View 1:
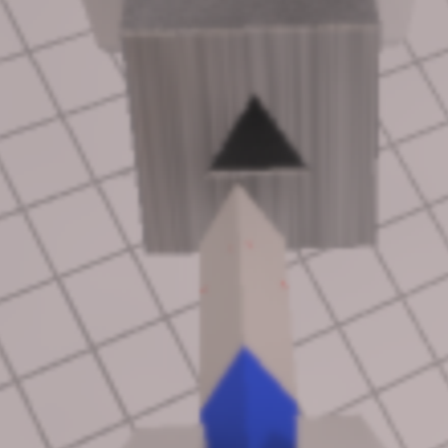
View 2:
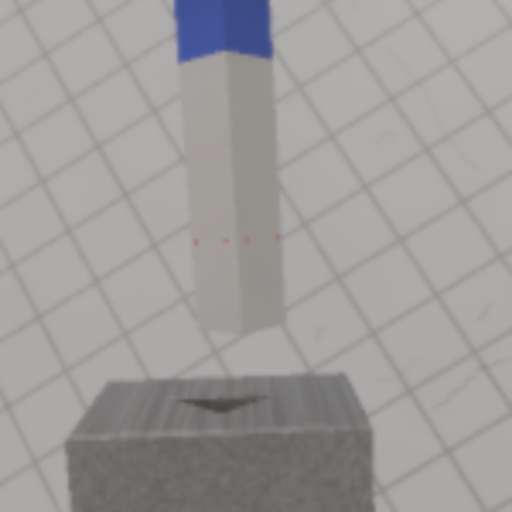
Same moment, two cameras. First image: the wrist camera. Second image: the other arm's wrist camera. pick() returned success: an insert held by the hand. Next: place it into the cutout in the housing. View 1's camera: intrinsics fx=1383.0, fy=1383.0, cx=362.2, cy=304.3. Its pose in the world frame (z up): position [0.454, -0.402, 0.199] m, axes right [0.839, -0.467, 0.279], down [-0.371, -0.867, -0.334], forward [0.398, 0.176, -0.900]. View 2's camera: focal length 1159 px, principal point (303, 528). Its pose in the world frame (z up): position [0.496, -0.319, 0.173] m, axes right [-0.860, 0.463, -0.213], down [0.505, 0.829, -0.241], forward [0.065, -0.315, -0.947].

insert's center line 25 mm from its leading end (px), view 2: (223, 17)
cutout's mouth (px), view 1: (256, 148)
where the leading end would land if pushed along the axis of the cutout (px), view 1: (240, 190)
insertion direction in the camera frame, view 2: [0.03, 0.96, 0.29]
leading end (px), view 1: (240, 222)
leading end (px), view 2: (242, 329)
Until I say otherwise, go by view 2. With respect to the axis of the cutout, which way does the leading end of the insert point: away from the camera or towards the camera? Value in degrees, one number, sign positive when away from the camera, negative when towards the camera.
-1
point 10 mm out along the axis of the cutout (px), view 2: (217, 278)
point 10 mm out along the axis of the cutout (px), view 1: (258, 209)
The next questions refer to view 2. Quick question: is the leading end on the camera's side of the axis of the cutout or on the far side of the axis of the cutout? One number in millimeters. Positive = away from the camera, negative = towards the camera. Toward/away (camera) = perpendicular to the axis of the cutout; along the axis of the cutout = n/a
+4.7
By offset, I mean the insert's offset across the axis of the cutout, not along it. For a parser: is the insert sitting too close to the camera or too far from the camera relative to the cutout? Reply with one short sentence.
It is too far from the camera.
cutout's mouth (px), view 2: (223, 399)
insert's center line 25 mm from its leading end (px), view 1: (248, 413)
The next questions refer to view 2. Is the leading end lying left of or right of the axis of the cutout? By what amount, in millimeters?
right, 1.9 mm
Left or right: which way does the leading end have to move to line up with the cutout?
left
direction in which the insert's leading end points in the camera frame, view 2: [0.05, 0.96, 0.27]
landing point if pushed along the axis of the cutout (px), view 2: (244, 389)
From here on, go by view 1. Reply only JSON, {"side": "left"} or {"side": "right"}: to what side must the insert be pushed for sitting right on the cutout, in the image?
{"side": "right"}
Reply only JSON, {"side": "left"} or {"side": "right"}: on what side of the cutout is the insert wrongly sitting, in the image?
{"side": "left"}
